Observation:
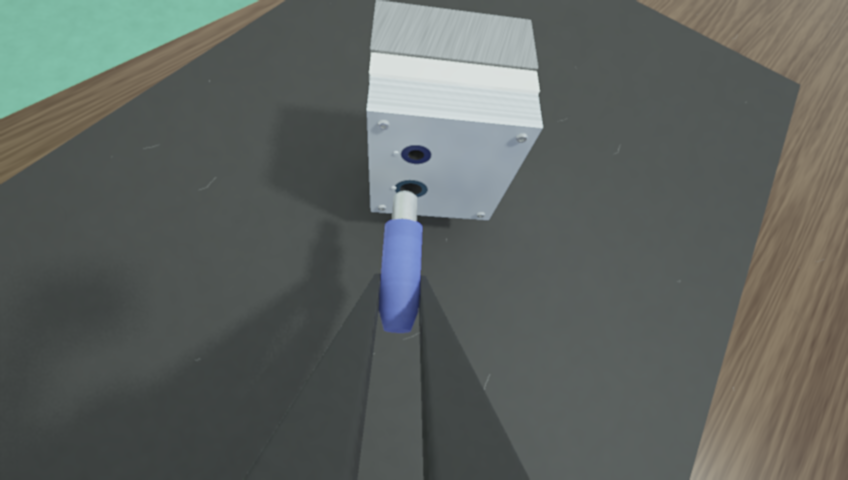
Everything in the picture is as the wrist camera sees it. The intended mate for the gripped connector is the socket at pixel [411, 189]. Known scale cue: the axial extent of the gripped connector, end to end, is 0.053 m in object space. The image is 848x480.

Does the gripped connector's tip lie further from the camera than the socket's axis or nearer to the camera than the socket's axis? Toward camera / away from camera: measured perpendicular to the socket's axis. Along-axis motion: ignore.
Nearer
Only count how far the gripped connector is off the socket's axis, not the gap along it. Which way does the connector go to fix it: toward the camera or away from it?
Away from the camera, 12 mm.
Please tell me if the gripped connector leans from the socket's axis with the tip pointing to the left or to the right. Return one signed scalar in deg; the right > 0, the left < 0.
0.7
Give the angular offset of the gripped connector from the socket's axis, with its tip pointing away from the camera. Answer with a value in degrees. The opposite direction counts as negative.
-1.5
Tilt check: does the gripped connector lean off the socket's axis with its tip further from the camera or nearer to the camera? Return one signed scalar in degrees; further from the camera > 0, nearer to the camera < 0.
-1.5
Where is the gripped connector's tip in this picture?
(405,195)
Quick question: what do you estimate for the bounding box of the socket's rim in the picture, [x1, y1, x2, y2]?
[400, 183, 422, 195]
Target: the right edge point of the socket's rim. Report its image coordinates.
(422,189)
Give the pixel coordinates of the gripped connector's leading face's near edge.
(405,191)
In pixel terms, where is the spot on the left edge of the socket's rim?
(400,188)
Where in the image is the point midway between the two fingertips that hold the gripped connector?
(400,282)
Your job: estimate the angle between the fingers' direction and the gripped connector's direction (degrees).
40.4 degrees
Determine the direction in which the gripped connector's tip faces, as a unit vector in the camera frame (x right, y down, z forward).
[0.03, -0.92, 0.39]
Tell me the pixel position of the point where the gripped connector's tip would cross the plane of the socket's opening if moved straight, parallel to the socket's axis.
(406,173)
